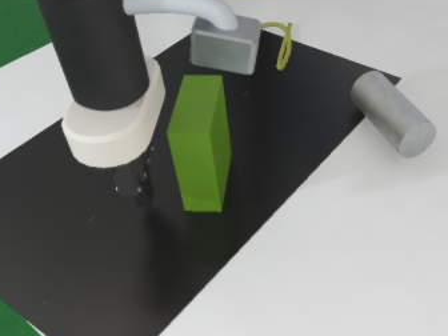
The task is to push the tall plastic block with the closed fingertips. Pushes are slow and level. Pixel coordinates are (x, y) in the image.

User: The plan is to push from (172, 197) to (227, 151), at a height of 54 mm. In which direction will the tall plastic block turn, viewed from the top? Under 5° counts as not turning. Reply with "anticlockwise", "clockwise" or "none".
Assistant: anticlockwise
